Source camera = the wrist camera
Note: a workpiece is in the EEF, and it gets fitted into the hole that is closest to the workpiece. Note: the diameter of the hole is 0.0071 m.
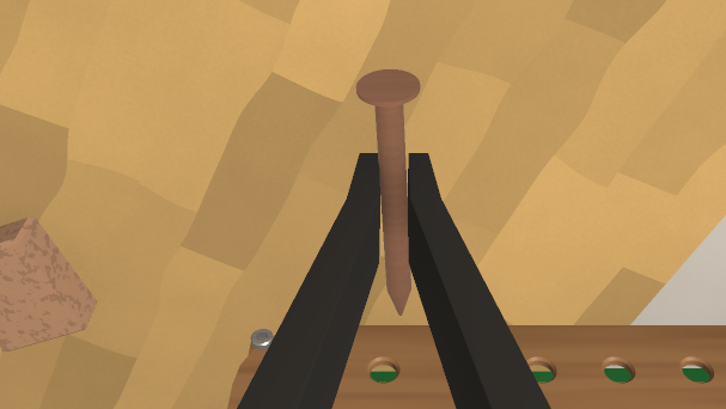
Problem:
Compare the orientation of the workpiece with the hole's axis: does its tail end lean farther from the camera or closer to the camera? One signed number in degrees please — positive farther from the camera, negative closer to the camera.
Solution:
-1

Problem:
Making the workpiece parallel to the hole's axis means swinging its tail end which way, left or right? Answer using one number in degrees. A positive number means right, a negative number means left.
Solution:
+2

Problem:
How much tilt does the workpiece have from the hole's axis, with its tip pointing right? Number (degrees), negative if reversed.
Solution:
+2

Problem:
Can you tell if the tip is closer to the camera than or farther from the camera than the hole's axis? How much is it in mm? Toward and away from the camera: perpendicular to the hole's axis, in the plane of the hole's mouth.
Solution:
1.5 mm closer

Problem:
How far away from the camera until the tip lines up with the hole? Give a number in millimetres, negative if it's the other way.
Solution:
+1.5

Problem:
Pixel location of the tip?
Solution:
(400, 314)

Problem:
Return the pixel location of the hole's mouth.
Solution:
(383, 369)

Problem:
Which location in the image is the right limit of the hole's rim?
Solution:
(397, 369)

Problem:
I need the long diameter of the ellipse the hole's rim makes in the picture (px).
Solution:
28

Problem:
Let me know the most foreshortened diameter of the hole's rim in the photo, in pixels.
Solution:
22

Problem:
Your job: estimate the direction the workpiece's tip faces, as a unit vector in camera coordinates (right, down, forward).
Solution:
[0.04, 0.86, 0.51]

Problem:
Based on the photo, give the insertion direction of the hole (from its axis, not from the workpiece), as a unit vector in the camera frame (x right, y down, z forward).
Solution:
[0.00, 0.87, 0.49]

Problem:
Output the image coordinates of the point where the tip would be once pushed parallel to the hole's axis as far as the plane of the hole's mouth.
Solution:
(400, 374)
